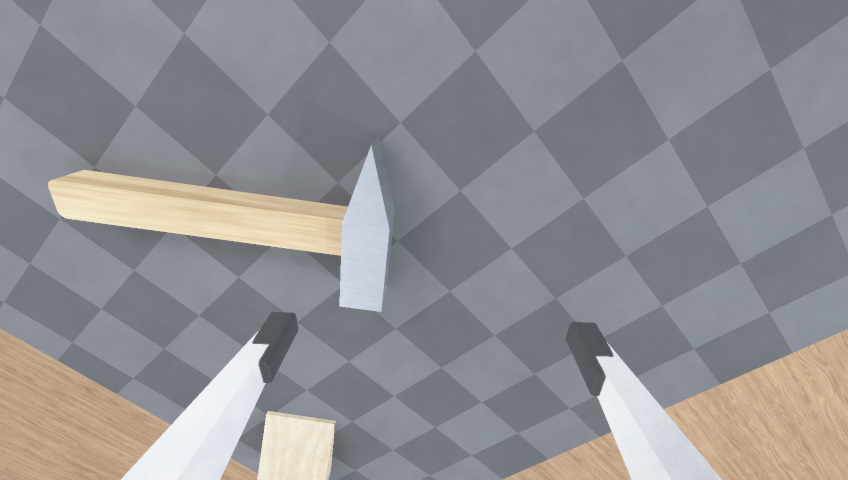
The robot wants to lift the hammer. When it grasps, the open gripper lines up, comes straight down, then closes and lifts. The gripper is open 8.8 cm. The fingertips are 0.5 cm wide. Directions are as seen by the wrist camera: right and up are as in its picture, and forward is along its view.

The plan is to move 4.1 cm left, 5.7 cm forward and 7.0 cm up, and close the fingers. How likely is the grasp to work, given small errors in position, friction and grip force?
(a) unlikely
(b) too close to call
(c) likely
b

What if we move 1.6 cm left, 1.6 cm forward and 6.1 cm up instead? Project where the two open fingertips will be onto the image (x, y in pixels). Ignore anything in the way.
(269, 148) and (505, 153)

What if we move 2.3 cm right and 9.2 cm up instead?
(367, 44) and (638, 47)
